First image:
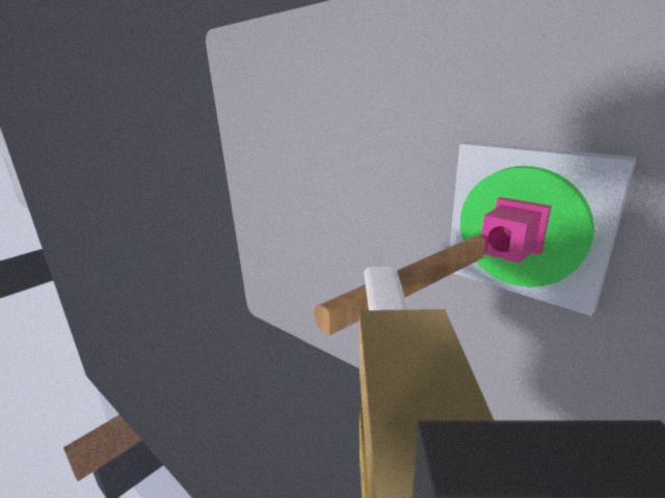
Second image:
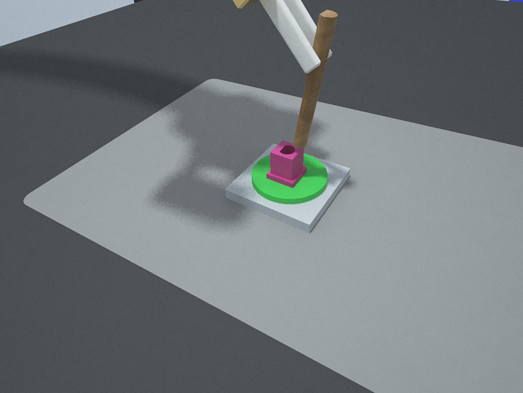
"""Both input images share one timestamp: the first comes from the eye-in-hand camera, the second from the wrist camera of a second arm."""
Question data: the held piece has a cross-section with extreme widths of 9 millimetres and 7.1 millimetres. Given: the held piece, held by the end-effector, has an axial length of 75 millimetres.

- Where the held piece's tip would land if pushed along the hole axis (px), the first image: (483, 243)
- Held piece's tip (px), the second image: (299, 143)
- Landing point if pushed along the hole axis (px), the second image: (299, 150)
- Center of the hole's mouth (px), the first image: (501, 239)
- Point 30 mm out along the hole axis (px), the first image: (465, 267)
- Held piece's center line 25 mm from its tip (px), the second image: (307, 108)
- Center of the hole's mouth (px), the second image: (287, 149)
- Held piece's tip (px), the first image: (478, 247)

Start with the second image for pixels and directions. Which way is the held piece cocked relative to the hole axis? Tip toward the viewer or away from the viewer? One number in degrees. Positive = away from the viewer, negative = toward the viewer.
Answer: +4

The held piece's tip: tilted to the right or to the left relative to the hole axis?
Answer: Left

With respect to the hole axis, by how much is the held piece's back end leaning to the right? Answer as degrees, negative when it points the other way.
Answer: +8
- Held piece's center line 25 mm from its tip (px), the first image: (437, 266)
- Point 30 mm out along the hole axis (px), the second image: (288, 105)
